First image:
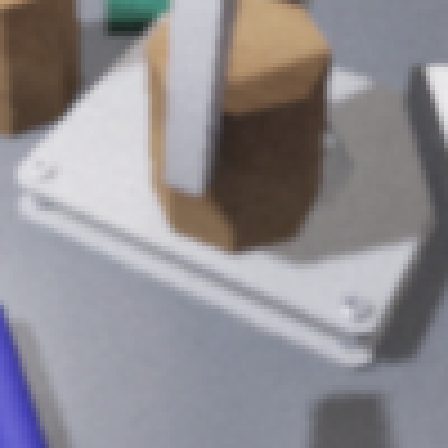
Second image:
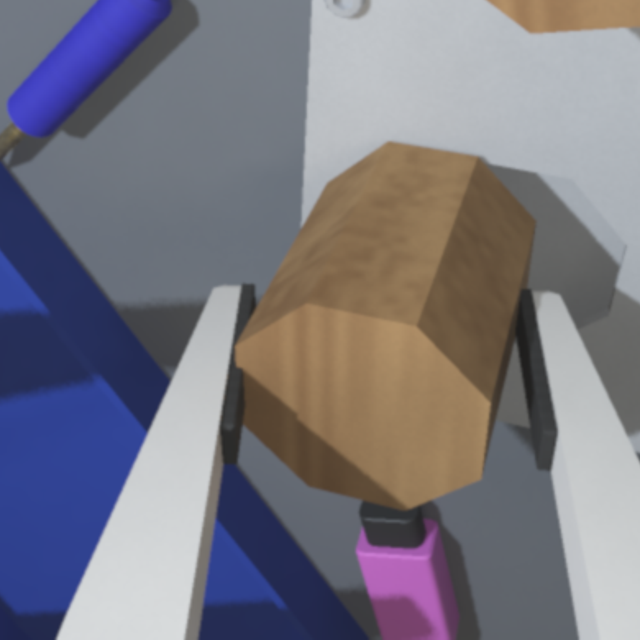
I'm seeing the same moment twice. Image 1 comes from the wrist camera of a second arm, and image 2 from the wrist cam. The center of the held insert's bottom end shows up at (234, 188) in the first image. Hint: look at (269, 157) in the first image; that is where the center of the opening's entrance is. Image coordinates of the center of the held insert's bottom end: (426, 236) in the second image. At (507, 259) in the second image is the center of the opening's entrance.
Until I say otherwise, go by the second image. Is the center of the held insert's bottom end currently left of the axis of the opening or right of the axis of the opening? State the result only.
Left
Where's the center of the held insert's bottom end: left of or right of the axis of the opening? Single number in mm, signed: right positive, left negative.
-15
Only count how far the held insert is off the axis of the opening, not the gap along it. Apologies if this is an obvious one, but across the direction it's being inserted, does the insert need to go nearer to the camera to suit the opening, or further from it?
further
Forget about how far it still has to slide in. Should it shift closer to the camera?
No
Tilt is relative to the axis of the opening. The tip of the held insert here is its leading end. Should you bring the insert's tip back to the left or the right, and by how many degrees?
The left, 3°
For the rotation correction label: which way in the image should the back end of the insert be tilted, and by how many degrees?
Right, 3°
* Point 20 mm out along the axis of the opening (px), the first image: (274, 95)
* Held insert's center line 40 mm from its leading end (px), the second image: (365, 394)
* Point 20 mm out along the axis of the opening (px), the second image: (493, 334)
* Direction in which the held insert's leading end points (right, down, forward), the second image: [0.28, -0.51, 0.81]
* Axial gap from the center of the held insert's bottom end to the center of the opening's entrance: 1 mm
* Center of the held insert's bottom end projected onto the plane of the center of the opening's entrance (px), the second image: (428, 233)
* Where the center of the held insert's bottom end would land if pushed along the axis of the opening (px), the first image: (234, 191)
